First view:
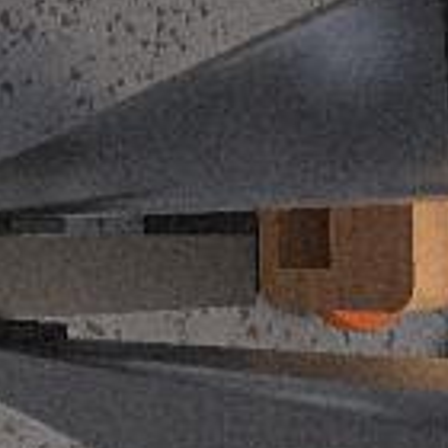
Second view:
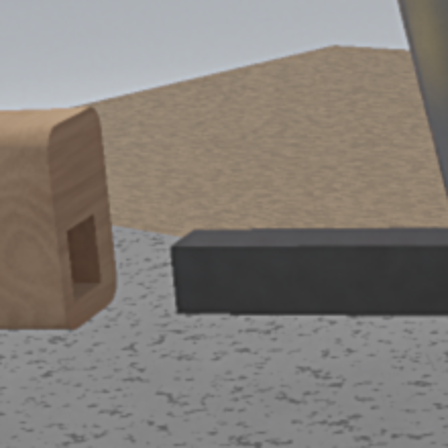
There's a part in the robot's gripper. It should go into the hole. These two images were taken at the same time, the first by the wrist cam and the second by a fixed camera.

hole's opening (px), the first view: [303, 234]
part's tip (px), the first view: [231, 270]
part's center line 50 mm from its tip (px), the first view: [46, 275]
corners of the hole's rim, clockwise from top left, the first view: [276, 202], [328, 199], [330, 268], [278, 268]
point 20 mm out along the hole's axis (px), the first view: [244, 236]
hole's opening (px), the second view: [84, 257]
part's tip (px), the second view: [185, 271]
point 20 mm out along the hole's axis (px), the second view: [176, 256]
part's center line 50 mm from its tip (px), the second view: [425, 271]
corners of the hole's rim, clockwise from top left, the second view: [66, 231], [93, 213], [101, 282], [74, 302]
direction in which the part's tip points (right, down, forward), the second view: [-0.93, 0.00, 0.38]
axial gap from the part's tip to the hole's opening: 18.9 mm
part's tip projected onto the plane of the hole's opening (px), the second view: [99, 271]
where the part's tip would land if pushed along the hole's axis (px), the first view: [287, 266]

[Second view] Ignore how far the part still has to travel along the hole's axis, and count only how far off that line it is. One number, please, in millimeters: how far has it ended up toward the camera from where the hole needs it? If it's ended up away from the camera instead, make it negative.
-7.9 mm

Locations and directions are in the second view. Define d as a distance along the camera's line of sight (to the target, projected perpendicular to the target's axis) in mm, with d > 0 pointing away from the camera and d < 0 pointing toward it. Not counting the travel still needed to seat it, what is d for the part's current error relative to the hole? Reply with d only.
7.9

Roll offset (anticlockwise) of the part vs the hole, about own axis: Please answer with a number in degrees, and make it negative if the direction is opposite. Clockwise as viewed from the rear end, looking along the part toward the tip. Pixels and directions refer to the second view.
0

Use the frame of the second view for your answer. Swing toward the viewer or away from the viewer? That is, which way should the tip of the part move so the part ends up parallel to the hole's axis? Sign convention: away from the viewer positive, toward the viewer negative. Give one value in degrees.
-1

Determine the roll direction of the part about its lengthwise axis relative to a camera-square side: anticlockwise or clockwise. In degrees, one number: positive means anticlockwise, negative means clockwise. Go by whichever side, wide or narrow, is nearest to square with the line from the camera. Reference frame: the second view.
15
